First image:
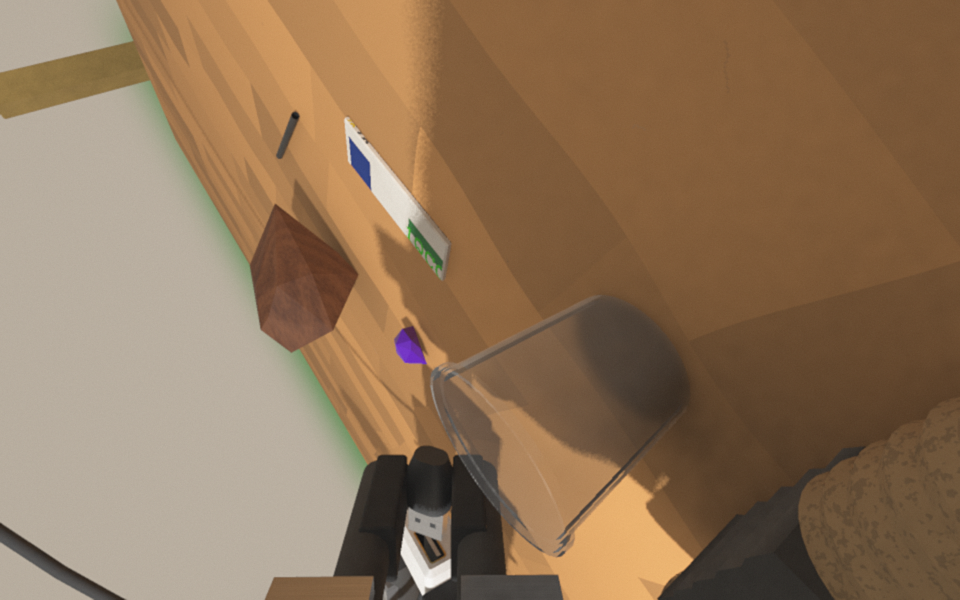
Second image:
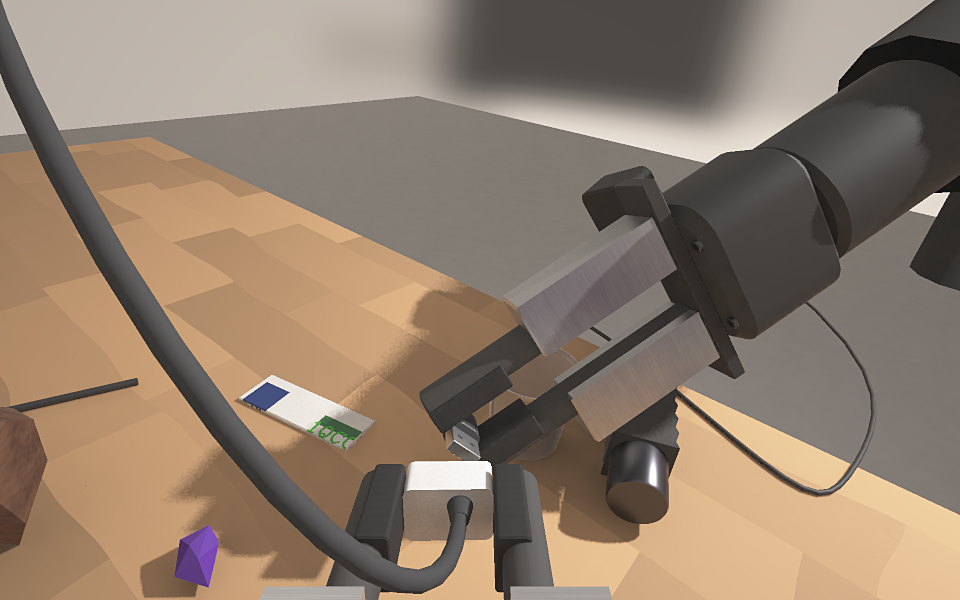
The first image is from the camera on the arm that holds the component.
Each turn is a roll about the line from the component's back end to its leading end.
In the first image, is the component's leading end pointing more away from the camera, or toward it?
Away

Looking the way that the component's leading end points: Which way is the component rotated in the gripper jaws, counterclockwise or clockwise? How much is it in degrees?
Clockwise, 21°

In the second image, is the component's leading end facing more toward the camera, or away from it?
Toward

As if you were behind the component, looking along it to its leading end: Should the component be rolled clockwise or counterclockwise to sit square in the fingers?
Counterclockwise
